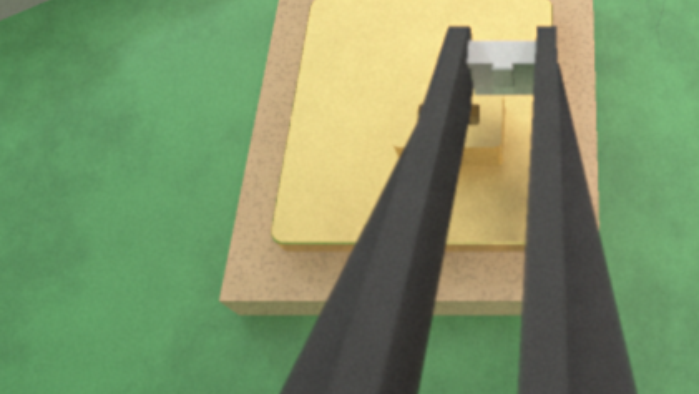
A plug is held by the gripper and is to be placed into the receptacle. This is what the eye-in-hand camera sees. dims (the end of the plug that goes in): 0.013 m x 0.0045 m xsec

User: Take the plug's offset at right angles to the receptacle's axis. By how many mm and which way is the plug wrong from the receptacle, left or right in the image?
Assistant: 13.1 mm right
